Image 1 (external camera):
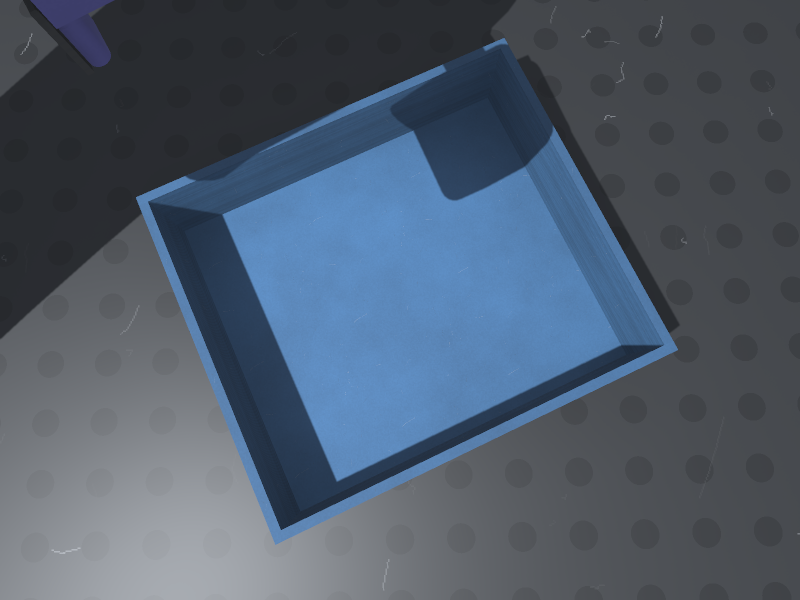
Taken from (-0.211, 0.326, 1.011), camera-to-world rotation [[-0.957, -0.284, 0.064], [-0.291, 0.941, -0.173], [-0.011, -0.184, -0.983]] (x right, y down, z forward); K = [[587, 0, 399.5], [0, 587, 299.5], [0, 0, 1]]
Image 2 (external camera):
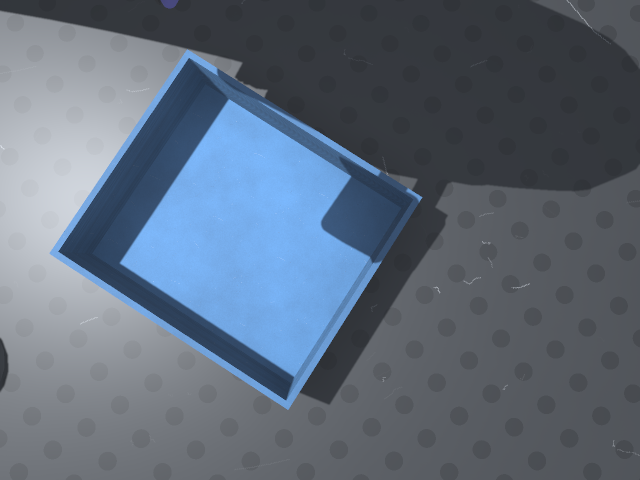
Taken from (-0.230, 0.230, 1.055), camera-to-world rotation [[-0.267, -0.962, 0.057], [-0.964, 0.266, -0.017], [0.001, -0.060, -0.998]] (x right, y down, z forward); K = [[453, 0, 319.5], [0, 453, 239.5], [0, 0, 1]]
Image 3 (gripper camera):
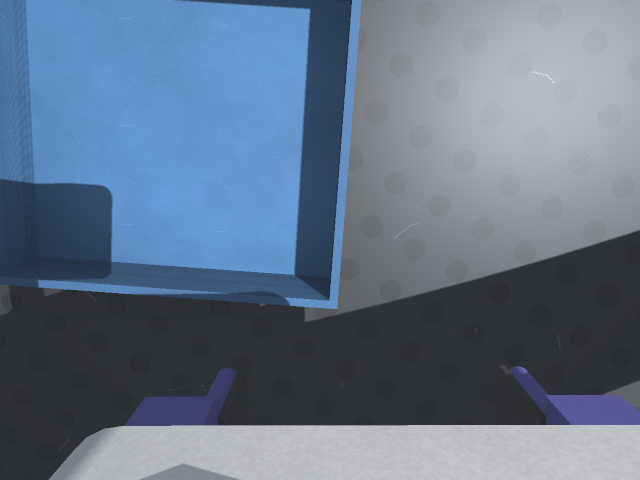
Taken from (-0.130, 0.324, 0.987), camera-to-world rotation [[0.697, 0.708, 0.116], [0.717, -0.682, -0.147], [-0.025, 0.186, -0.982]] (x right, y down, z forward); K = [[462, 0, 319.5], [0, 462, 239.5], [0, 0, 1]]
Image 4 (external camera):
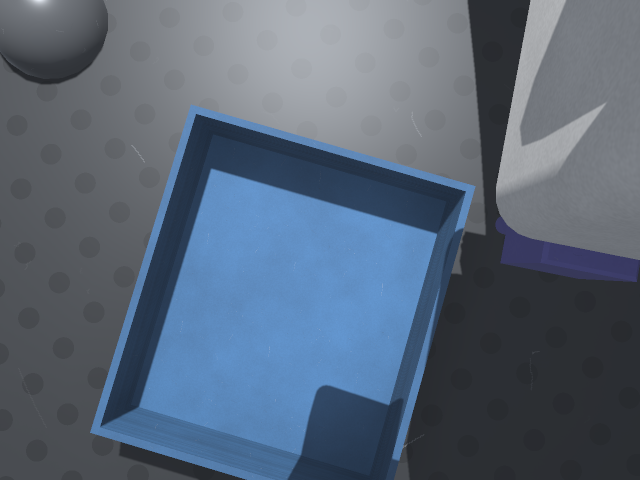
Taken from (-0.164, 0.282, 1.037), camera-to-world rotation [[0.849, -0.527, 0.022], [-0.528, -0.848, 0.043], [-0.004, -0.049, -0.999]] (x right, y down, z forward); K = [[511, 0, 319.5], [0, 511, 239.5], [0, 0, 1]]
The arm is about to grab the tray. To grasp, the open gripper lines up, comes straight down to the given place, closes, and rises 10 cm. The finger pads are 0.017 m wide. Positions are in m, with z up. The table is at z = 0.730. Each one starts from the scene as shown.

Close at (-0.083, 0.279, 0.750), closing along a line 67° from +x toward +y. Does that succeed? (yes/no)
no

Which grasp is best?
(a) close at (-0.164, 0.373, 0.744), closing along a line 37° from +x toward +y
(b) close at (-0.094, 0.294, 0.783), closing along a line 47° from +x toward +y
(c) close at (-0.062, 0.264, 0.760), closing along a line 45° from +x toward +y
(a)

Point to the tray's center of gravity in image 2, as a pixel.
(244, 229)

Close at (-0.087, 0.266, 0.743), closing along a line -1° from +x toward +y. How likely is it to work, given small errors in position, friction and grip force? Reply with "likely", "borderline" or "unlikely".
likely

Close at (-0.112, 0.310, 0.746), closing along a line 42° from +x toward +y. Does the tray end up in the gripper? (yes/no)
yes

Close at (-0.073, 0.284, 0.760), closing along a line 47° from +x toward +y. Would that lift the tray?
No
